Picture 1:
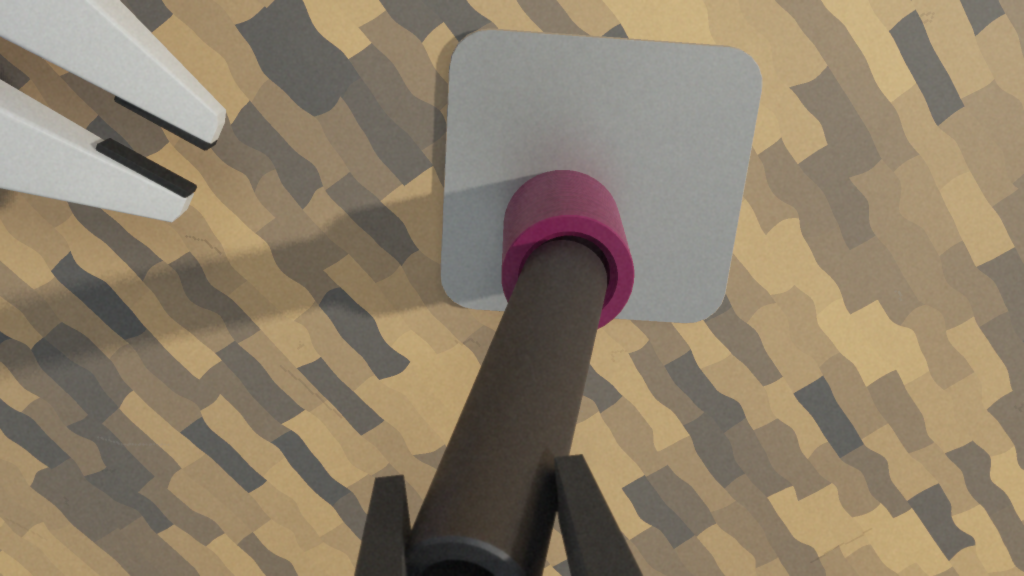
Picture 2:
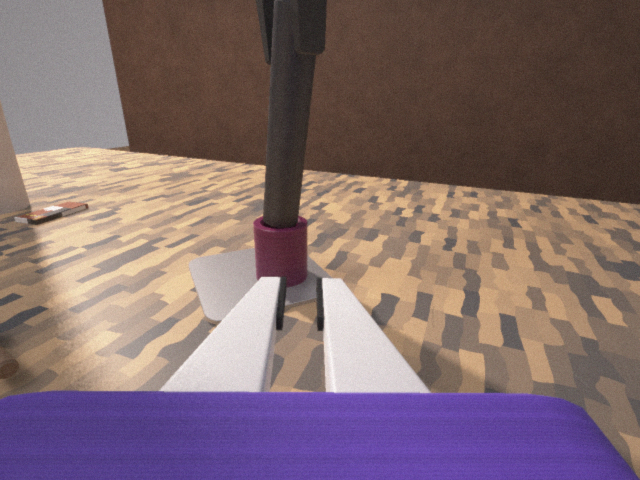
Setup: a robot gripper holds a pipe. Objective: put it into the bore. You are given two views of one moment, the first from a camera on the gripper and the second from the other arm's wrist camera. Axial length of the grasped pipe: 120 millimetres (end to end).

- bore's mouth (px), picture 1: [567, 278]
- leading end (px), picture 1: [564, 279]
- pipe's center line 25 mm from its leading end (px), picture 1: [550, 321]
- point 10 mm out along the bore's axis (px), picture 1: [569, 293]
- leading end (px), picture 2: [280, 219]
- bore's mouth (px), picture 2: [280, 221]
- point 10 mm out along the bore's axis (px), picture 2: [280, 207]
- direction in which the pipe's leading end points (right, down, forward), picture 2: [-0.13, 0.85, 0.51]
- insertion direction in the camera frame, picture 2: [-0.02, 0.92, 0.38]
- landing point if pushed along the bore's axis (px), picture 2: [280, 222]
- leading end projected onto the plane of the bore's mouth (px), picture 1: [564, 276]
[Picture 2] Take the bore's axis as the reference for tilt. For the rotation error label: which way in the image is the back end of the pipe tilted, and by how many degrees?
Right, 5.3°
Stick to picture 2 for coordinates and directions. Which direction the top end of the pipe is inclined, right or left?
It is inclined to the right.
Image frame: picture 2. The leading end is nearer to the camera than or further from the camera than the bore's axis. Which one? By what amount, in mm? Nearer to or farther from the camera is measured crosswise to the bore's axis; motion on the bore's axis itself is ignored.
1.2 mm nearer
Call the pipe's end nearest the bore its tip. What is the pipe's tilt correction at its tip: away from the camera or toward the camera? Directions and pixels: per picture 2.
The tip needs 8.8° toward the camera.
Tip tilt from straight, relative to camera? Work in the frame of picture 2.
8.8° away from the camera.
